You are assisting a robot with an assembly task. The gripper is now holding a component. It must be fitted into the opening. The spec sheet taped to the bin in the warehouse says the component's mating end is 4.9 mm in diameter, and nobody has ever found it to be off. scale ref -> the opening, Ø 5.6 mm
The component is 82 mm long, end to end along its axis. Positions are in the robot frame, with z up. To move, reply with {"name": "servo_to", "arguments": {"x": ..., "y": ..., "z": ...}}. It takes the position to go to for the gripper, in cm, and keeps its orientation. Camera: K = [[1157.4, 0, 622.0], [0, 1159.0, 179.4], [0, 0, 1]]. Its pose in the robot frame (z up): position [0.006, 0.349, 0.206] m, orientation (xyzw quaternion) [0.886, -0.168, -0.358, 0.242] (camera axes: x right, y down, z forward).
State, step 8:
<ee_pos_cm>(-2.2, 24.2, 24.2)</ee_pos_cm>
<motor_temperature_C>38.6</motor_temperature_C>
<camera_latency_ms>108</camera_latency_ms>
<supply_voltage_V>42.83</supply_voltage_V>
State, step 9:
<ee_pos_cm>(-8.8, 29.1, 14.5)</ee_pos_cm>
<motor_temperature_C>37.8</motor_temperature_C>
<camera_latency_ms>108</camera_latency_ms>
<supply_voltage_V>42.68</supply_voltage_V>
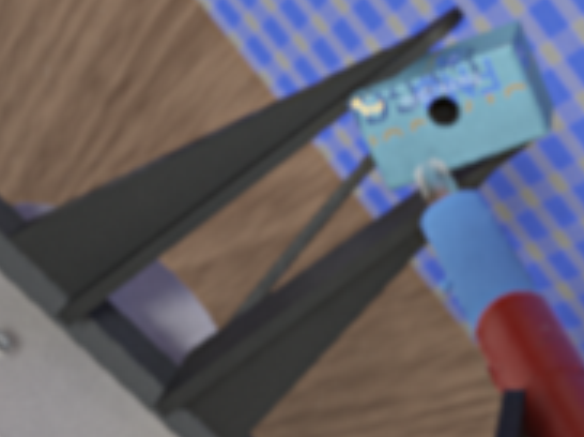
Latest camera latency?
108 ms
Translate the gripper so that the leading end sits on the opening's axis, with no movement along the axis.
{"name": "servo_to", "arguments": {"x": -8.6, "y": 29.5, "z": 14.3}}
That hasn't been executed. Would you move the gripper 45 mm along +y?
{"name": "servo_to", "arguments": {"x": -8.8, "y": 33.6, "z": 14.5}}
